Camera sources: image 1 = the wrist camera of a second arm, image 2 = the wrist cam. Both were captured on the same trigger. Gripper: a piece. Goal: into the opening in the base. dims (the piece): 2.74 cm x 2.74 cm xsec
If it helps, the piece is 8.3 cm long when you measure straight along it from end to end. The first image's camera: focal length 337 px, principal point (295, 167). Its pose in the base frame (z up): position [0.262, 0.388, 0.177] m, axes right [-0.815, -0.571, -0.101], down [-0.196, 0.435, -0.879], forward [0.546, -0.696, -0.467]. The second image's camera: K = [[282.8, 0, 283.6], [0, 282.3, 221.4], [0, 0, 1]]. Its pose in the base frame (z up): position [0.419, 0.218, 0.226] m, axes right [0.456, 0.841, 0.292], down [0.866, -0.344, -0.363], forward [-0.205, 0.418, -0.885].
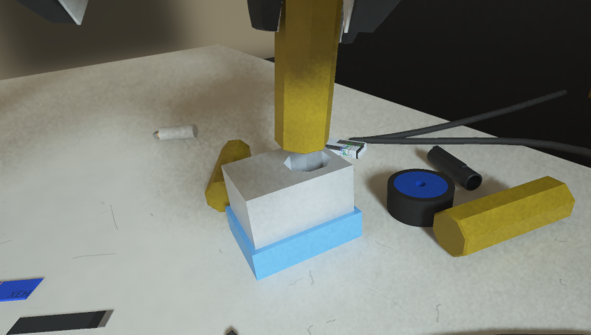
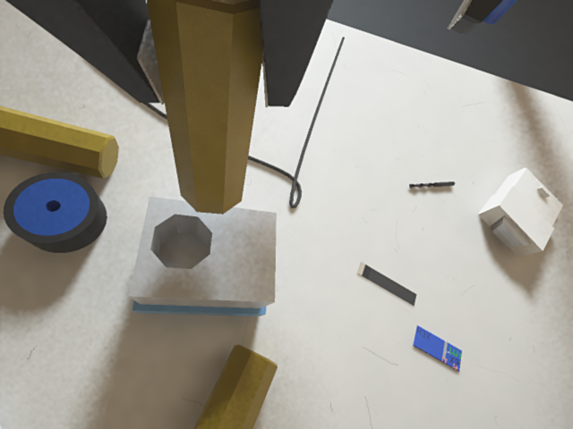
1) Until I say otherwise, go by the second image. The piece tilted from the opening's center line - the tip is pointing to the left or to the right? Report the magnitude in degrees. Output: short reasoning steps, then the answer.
Tip at (213, 190)
50 mm back along its center line: (212, 99)
If it were straight, that would be at (223, 117)
The difference has a component of 12.0 px to the left
At about 3.22 px/mm, that's 12.0 / 3.22 = 3.7 mm
Its top leans asin(3.7 / 50) = 4° that way, so its tip points to the right
Answer: right, 4°
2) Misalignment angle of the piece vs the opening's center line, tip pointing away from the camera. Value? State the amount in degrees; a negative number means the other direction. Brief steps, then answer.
Tip at (213, 190)
50 mm back along its center line: (212, 99)
If it were straight, that would be at (223, 117)
The difference has a component of 17.4 px further from the camera
At about 2.44 px/mm, that's 17.4 / 2.44 = 7.1 mm
Its top leans asin(7.1 / 50) = 8° that way, so its tip points nearer to the camera
Answer: -8
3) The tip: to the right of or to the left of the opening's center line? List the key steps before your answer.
Tip at (213, 190), opening at (182, 240)
Gap along the axis ≈ 23.0 mm
Pushed straight in, it lands at (210, 209)
Its miss has a component of 25.6 px to the right
Scale that way ≈ 1.98 px/mm
Offset = 25.6 / 1.98 = 12.9 mm
Answer: right
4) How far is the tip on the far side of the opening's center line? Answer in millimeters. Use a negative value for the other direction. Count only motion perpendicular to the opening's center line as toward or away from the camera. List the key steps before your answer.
The second image: tip at (213, 190), opening at (182, 240)
The first image: tip at (301, 141), opening at (307, 160)
Let g be the gap along the axis, d the offset away from the second image's camera, and s the offset to the right in the second image
s ≈ 12.9 mm
In the second image it looks 22.6 mm out along the axis: 0.3 g + 0.94 d - 0.13 s = 22.6
In the first image it looks 10.4 mm out along the axis: 0.89 g - 0.39 d - 0.22 s = 10.4
Solving: g = 23.0 mm, d = 18.5 mm
Answer: 18.5
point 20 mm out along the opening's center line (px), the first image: (304, 131)
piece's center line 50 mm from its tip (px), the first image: (306, 47)
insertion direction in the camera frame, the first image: [0.10, 0.88, 0.47]
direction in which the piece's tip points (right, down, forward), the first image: [-0.04, 0.84, 0.54]
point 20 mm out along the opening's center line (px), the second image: (181, 227)
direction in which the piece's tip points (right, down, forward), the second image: [-0.21, 0.50, 0.84]
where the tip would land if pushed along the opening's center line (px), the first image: (305, 178)
